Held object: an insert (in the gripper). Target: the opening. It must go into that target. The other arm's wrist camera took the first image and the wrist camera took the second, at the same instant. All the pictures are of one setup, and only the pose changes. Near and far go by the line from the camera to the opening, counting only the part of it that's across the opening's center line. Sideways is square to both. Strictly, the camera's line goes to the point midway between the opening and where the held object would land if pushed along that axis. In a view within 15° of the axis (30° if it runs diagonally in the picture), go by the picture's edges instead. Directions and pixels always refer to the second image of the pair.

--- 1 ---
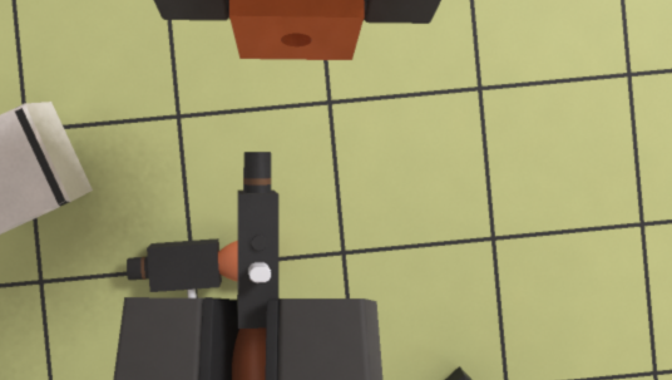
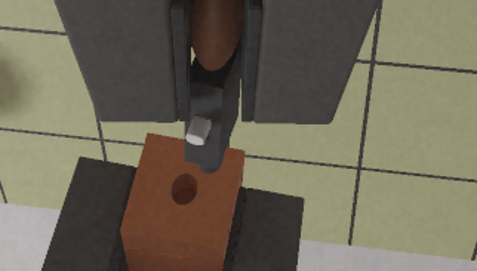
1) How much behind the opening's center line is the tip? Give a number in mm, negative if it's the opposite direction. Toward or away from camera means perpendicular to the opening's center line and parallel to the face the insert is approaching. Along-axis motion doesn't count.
-4
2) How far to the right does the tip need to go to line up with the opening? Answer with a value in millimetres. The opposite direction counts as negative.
-4
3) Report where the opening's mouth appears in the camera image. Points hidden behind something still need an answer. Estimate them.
(184, 189)
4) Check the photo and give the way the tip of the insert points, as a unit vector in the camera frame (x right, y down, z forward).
[-0.05, 0.58, 0.81]
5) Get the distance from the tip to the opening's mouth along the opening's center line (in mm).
15

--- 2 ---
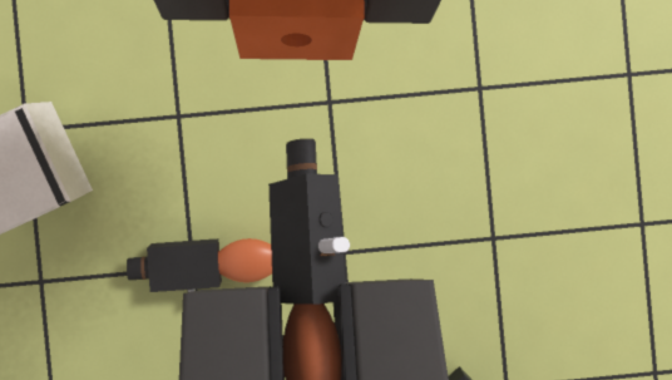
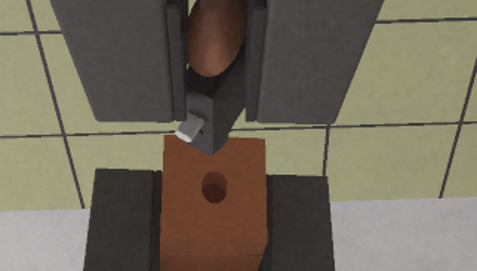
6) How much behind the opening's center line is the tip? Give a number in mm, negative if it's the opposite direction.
1
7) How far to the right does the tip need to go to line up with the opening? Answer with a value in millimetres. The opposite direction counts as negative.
1
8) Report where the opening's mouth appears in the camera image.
(214, 187)
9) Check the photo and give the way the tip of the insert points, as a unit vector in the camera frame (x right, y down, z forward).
[-0.02, 0.40, 0.92]
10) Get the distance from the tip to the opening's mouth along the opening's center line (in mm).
13

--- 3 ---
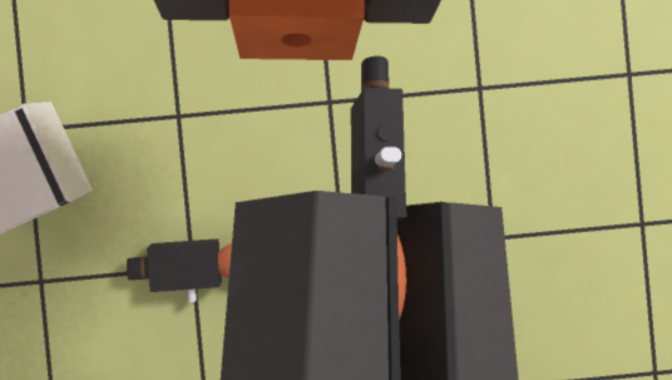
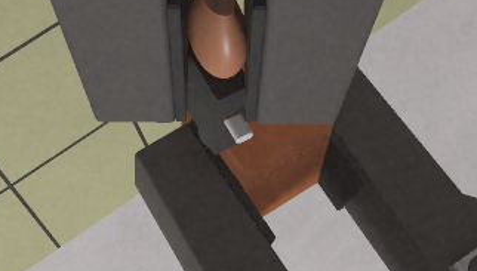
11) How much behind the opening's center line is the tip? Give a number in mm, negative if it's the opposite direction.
-8
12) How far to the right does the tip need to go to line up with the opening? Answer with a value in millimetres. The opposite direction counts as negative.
6
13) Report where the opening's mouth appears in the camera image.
(256, 100)
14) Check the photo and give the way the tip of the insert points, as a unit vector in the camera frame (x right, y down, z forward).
[-0.05, 0.37, 0.93]
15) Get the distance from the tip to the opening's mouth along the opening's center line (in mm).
4

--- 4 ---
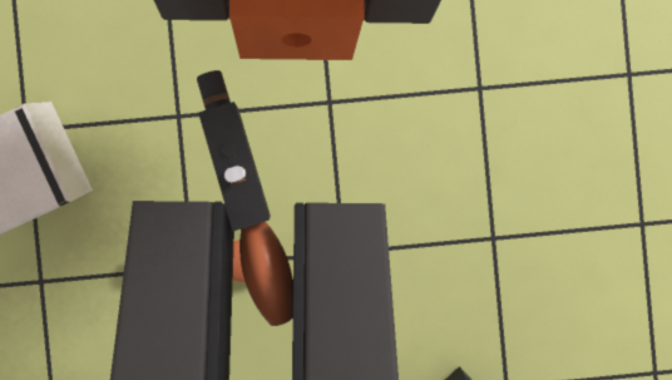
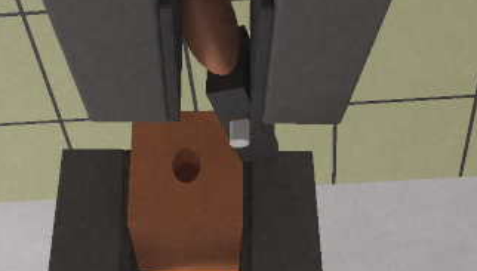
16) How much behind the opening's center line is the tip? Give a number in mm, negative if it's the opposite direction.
1
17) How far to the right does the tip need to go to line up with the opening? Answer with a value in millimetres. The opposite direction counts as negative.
-11
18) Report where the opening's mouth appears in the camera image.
(186, 165)
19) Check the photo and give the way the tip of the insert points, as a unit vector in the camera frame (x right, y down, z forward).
[0.28, 0.49, 0.83]
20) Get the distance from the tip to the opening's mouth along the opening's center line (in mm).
5

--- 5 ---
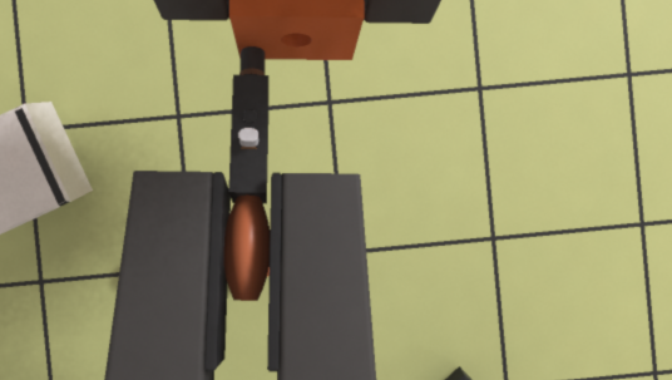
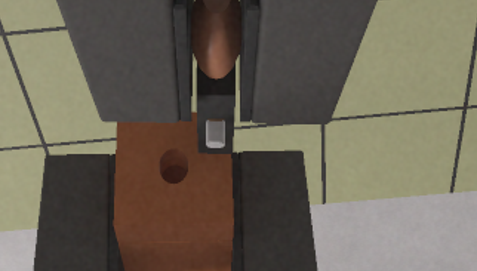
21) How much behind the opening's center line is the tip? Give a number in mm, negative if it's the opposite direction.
4
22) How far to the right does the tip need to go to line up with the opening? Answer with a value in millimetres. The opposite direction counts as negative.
-6
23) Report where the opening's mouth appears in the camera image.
(173, 166)
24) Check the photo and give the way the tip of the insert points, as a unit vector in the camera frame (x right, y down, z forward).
[-0.02, 0.40, 0.92]
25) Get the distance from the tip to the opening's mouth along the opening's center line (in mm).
0

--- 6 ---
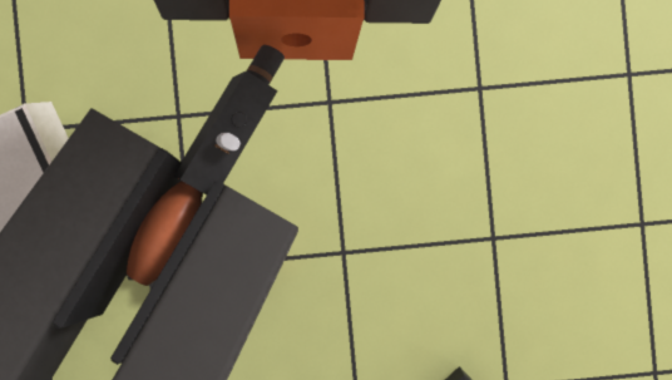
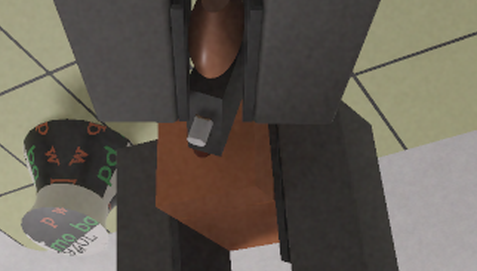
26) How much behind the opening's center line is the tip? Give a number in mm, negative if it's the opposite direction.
-3
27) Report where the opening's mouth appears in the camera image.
(204, 140)
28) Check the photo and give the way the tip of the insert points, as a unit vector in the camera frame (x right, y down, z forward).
[-0.02, 0.40, 0.92]
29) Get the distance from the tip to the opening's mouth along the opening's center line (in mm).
2
